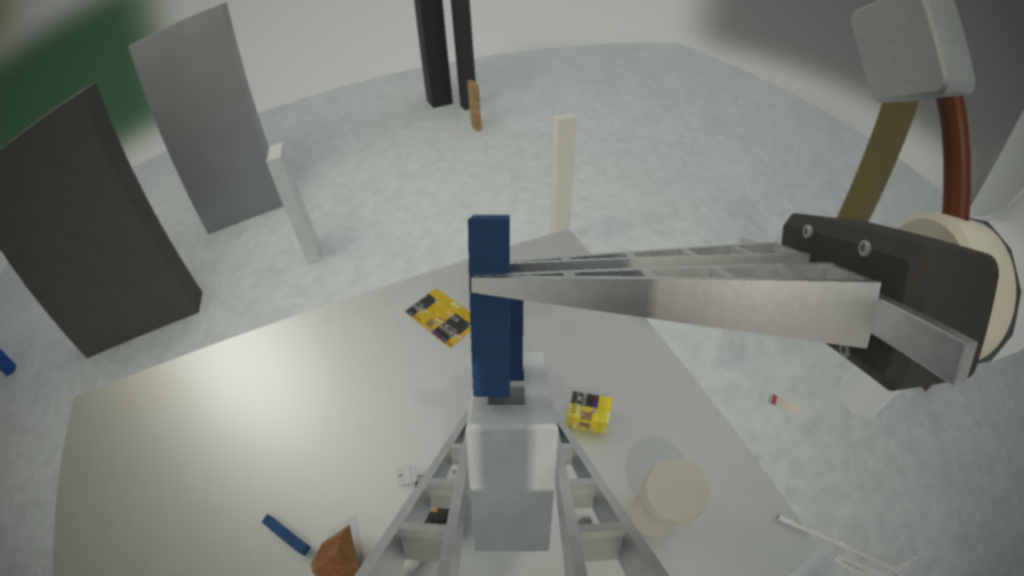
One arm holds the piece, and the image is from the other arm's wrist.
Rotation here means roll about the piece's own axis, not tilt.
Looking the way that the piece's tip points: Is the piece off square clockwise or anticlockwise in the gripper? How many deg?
anticlockwise, 5°
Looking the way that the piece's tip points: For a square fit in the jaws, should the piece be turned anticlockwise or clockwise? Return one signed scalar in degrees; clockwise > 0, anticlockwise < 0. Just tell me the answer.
5
